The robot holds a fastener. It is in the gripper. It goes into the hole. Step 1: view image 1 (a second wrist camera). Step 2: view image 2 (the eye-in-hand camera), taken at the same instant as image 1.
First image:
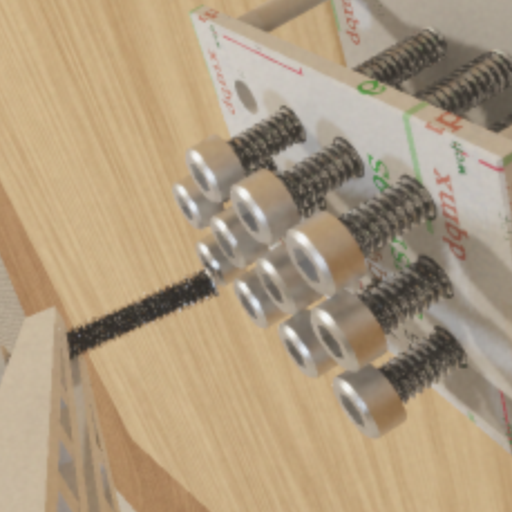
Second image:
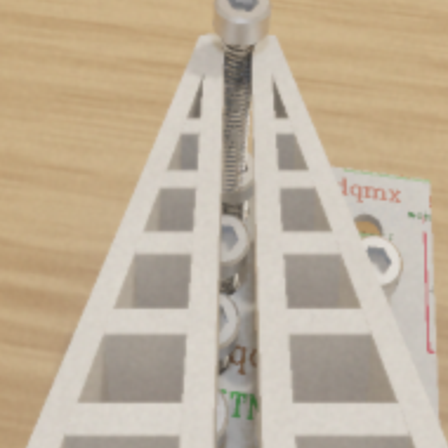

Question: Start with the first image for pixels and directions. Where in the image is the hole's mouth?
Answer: (246, 97)

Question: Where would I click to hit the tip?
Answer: (213, 280)

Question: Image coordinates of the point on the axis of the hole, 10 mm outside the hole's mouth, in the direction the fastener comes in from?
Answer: (195, 125)

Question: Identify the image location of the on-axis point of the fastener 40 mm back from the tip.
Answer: (5, 372)

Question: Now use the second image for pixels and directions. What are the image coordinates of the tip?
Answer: (227, 180)

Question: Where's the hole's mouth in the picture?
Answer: (366, 230)

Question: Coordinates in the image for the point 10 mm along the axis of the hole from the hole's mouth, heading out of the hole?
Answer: (372, 205)

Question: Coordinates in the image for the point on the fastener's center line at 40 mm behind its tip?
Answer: (241, 19)

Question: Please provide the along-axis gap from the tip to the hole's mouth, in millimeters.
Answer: 17.8 mm

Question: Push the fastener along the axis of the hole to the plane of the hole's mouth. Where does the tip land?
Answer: (225, 226)

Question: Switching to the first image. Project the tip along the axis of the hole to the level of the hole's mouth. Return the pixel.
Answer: (297, 231)

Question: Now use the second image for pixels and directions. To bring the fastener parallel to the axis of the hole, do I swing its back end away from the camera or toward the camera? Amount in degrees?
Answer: Toward, 9°

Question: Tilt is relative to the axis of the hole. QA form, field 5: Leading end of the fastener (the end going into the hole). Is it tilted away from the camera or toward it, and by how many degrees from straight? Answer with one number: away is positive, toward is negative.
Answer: -9°

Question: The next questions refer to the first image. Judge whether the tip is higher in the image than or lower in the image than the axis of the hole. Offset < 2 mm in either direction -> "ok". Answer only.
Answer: Lower

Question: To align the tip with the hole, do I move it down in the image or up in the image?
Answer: Up
